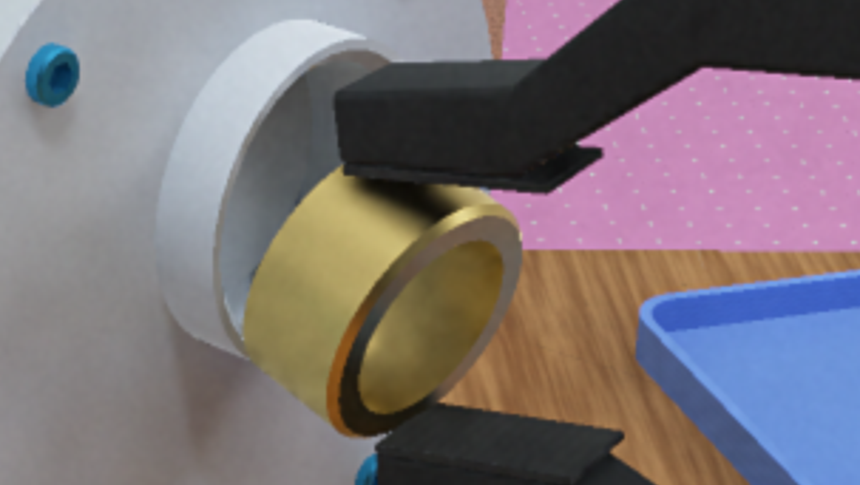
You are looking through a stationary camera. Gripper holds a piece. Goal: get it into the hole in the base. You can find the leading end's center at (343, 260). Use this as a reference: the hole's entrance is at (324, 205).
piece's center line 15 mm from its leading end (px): (430, 326)
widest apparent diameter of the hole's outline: 289 px
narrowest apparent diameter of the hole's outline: 157 px
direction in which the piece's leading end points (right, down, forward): [-0.71, -0.55, 0.44]
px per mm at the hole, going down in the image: 8.0
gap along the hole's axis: 6.0 mm
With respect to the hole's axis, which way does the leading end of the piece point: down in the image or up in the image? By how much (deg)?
up, 14 deg
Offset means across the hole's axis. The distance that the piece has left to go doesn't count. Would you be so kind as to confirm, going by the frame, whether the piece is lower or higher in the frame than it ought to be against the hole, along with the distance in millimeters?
Lower, 5.5 mm
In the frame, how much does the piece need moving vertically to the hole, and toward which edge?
5.5 mm, toward the top edge
